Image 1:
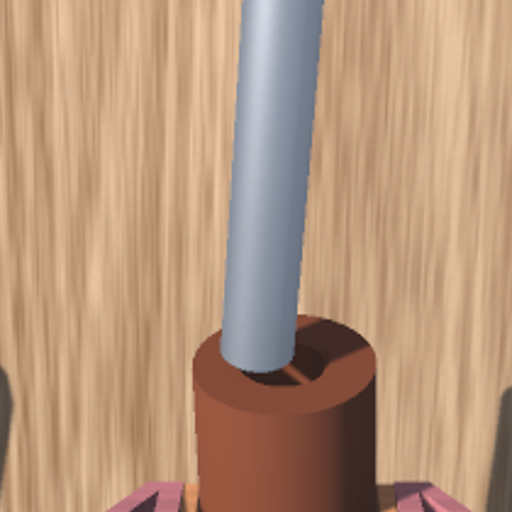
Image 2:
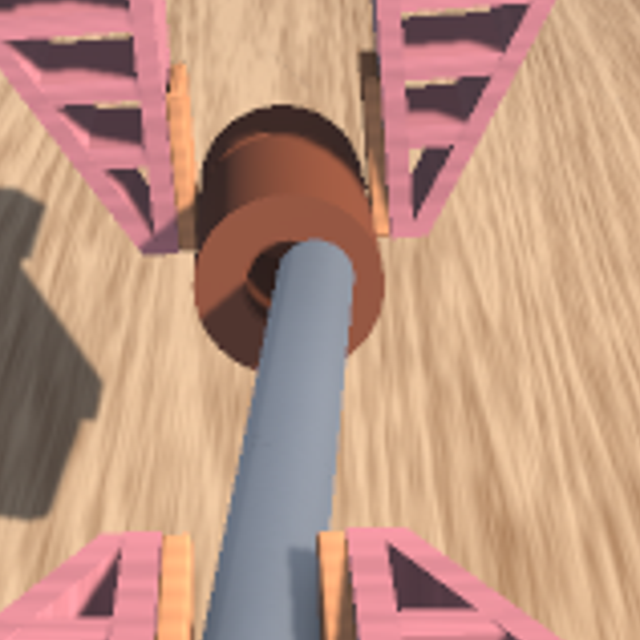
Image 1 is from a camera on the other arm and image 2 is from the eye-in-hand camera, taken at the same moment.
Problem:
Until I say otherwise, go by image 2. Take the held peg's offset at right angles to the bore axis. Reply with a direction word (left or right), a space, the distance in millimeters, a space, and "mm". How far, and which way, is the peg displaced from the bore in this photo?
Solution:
right 3 mm
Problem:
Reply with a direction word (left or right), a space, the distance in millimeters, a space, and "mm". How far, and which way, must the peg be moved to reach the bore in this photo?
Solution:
left 3 mm
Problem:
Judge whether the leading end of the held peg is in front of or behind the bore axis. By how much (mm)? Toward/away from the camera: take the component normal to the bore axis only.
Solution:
2 mm in front
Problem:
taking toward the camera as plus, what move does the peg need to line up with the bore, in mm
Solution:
-2 mm
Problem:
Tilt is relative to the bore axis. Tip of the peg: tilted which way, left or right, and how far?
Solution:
5° to the right
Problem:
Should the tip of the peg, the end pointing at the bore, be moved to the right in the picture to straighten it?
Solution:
No
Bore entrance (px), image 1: (284, 360)
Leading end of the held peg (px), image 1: (256, 354)
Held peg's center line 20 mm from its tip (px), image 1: (271, 160)
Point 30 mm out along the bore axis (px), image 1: (276, 66)
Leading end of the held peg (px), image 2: (316, 274)
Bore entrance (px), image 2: (289, 286)
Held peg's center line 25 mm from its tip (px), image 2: (298, 389)
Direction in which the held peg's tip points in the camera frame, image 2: [0.08, -0.14, 0.99]
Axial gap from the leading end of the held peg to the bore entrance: 2 mm
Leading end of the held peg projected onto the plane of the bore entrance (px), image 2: (315, 268)
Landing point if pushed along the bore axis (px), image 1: (257, 370)
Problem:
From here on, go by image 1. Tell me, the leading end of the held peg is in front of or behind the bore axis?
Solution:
In front
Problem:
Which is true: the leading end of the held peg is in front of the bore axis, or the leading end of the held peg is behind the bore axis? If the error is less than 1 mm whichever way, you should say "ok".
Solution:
In front
